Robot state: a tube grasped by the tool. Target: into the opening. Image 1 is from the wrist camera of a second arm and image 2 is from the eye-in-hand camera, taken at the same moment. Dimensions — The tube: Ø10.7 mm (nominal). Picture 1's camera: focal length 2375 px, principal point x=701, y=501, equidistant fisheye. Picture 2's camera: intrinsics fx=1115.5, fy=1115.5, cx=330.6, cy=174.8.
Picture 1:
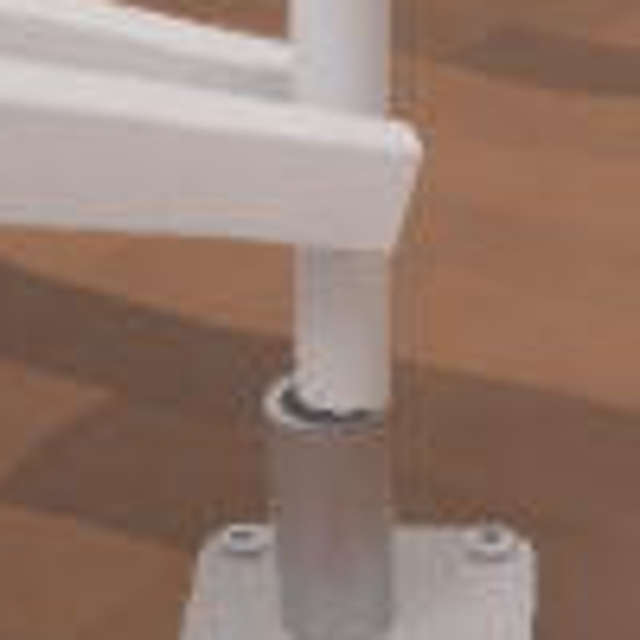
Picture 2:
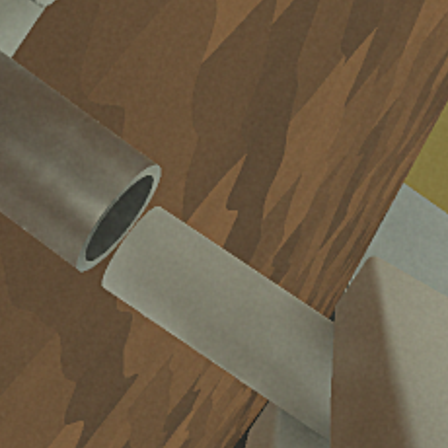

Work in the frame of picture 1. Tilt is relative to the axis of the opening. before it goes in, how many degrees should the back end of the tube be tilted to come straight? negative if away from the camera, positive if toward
+2°

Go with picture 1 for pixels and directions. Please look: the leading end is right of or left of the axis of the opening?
Right

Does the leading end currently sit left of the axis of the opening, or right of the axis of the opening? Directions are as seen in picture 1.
Right

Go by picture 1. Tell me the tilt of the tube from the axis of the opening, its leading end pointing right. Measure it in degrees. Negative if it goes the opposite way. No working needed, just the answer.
-1

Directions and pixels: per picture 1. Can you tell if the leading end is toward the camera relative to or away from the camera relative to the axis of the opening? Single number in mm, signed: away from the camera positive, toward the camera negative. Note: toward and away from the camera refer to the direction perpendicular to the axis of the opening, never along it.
-2.4
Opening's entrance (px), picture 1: x=327, y=398
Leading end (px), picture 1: x=343, y=390
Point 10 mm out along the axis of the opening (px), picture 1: x=324, y=321
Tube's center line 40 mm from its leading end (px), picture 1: x=340, y=54
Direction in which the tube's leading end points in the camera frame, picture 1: [-0.06, 0.87, 0.49]
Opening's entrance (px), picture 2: x=120, y=218
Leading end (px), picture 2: x=132, y=246
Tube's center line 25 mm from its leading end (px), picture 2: x=321, y=374
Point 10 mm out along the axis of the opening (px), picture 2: x=193, y=272
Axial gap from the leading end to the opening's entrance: 2.4 mm
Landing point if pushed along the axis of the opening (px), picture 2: x=114, y=234
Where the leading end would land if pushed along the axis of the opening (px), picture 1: x=344, y=408

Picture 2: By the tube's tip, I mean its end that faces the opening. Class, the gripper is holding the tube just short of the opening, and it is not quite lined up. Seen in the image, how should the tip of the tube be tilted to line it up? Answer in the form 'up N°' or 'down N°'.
up 2°
